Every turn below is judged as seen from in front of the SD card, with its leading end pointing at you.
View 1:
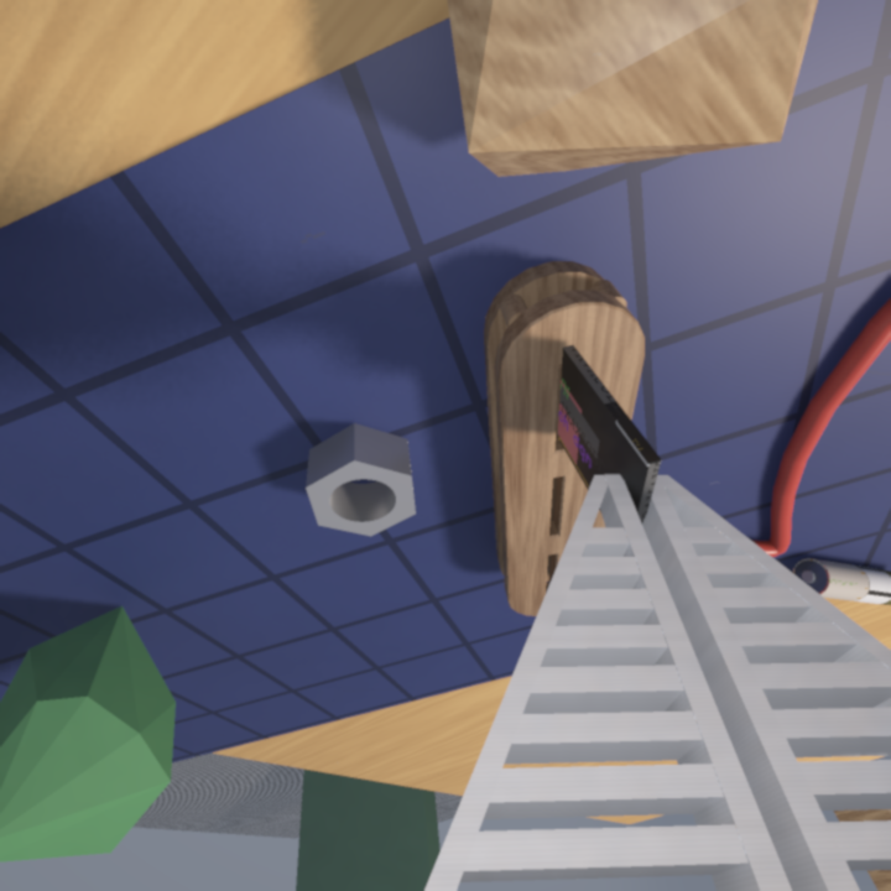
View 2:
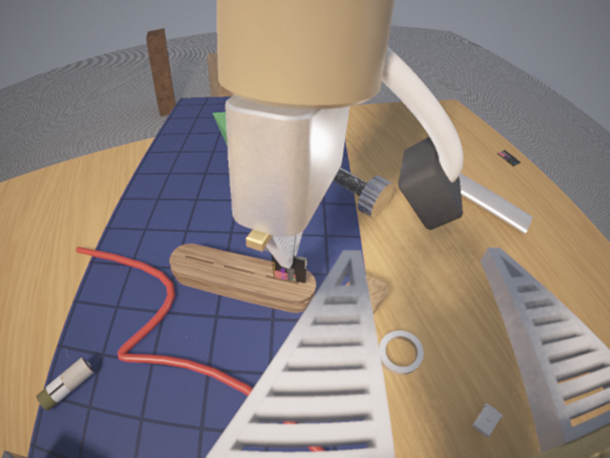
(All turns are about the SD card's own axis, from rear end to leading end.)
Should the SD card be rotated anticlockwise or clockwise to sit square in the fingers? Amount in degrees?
Anticlockwise, 8°
